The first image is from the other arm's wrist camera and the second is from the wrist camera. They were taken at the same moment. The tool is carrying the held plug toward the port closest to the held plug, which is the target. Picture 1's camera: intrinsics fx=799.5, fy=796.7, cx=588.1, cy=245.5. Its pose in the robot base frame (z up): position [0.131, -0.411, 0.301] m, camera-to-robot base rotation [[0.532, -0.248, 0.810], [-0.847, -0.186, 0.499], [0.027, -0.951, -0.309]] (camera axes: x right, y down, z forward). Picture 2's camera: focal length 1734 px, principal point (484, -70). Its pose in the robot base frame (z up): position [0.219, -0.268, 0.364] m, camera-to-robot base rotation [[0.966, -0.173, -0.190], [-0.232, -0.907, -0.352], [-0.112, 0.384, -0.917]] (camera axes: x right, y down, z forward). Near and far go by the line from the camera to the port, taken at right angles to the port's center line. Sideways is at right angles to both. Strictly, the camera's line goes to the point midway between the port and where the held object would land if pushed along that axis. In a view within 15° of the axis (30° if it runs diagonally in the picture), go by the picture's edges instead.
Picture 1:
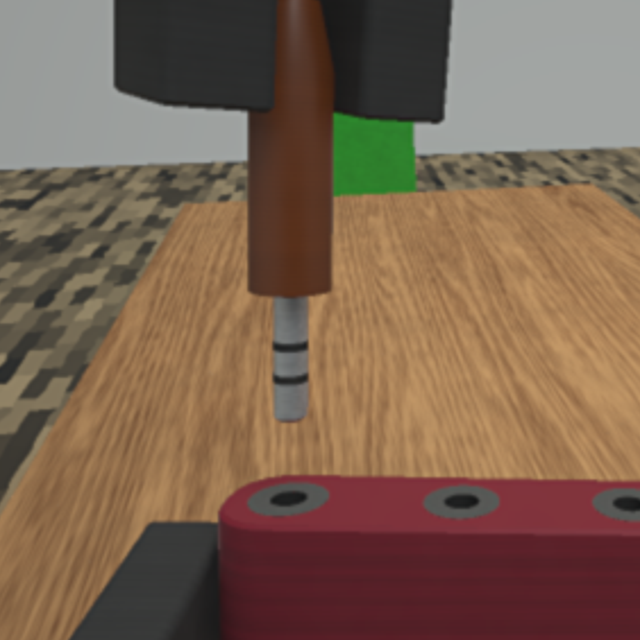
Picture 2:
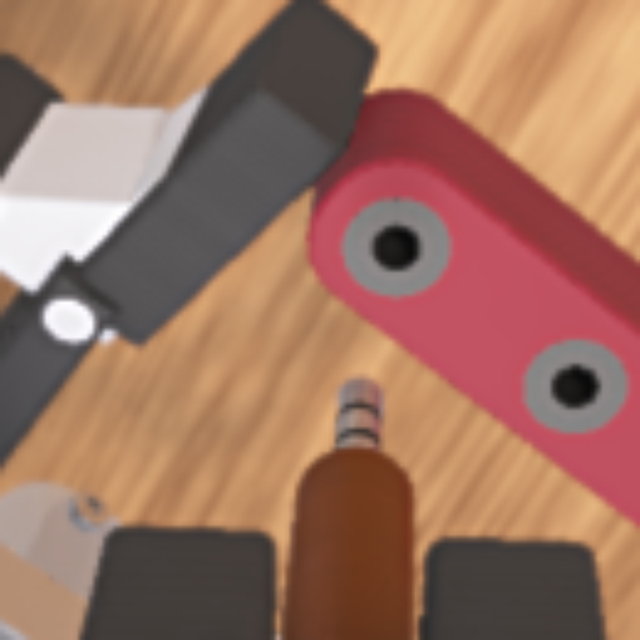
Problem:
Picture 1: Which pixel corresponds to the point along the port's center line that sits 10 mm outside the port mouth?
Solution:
(289, 416)

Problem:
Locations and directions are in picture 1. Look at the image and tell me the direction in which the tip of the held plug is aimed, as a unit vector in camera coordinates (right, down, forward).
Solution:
[-0.05, 0.99, 0.12]

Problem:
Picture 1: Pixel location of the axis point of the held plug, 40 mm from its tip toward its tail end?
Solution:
(291, 36)

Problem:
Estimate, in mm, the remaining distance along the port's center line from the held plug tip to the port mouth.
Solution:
12.0 mm

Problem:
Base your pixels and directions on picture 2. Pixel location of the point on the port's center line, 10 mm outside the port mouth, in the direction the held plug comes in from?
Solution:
(395, 305)

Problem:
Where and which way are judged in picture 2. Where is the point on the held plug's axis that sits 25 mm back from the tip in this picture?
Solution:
(349, 601)

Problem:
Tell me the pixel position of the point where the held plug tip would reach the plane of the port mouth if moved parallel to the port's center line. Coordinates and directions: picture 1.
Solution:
(290, 525)

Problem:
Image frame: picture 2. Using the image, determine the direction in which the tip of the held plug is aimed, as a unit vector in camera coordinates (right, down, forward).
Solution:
[-0.04, -0.27, 0.96]

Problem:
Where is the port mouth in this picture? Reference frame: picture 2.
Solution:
(396, 247)

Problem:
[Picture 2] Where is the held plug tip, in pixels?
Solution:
(360, 392)

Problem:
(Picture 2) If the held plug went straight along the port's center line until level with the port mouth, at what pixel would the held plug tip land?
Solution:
(364, 317)

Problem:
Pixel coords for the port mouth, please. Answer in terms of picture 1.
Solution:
(289, 498)

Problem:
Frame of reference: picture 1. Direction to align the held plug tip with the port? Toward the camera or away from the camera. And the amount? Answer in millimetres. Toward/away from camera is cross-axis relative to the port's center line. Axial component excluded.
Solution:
away, 6.9 mm

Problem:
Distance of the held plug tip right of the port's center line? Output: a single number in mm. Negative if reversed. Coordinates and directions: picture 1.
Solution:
0.2

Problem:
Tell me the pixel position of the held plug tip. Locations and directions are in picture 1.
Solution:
(290, 419)
